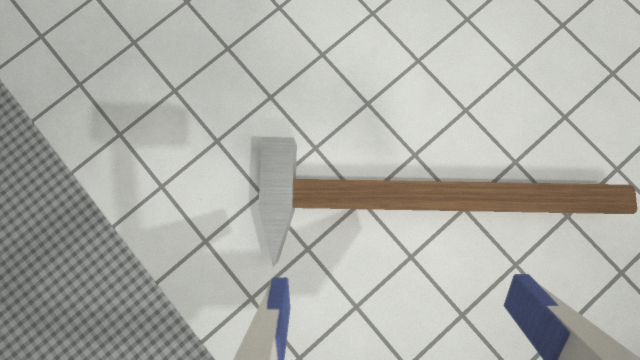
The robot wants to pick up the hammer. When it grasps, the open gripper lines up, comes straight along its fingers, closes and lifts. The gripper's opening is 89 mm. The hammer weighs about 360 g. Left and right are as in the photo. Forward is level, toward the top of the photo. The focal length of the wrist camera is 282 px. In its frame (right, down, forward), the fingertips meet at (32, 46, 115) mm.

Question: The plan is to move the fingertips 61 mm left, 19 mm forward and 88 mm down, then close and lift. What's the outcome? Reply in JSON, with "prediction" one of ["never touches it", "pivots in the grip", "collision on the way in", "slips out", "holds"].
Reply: {"prediction": "holds"}

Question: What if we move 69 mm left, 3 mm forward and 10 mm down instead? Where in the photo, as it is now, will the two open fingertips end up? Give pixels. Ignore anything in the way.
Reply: (138, 279) and (337, 277)

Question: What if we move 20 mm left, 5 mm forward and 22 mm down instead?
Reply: (254, 268) and (436, 266)

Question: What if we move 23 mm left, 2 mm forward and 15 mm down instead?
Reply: (242, 280) and (435, 277)
